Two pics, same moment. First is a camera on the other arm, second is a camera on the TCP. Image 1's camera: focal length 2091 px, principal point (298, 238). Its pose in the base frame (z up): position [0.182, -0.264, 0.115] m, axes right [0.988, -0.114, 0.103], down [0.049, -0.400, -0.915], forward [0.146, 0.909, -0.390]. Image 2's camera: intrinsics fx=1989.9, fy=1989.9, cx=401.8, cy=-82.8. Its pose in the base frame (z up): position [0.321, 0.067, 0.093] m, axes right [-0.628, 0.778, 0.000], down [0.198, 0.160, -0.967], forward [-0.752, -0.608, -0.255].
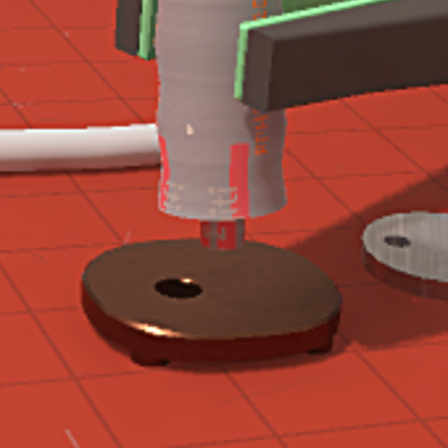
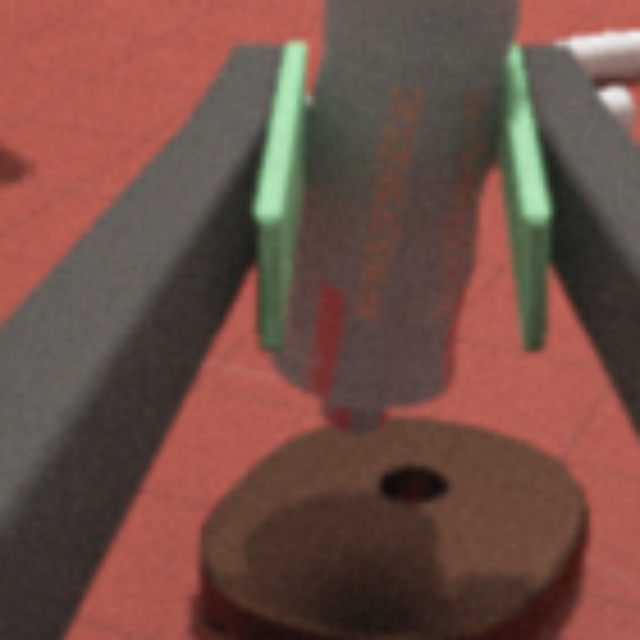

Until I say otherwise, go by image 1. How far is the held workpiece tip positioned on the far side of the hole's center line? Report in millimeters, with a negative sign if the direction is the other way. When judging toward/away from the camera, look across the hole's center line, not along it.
-1.8

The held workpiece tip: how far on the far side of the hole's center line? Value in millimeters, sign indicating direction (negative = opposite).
-1.8

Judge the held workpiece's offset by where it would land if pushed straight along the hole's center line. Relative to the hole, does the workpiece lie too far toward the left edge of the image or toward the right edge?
It lies too far toward the right edge.

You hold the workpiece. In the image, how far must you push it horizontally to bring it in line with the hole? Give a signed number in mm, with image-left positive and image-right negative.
+5.0 mm

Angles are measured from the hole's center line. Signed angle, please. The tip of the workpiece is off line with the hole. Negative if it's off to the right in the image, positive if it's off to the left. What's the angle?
-6°

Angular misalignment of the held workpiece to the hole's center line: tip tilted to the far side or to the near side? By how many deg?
Near side, 7°
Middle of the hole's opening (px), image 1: (178, 288)
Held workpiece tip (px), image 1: (222, 243)
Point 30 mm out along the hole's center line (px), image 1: (198, 62)
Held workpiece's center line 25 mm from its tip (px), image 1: (220, 44)
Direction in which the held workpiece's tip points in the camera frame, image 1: [0.00, 0.96, 0.28]
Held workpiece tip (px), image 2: (353, 416)
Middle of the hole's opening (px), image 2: (412, 484)
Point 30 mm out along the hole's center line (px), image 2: (413, 145)
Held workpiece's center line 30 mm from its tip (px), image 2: (411, 71)
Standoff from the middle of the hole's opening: 7.4 mm
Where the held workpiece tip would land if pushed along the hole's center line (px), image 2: (353, 498)
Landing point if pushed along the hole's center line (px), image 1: (217, 297)

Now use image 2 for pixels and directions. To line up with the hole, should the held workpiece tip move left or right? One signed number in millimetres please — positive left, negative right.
-4.9
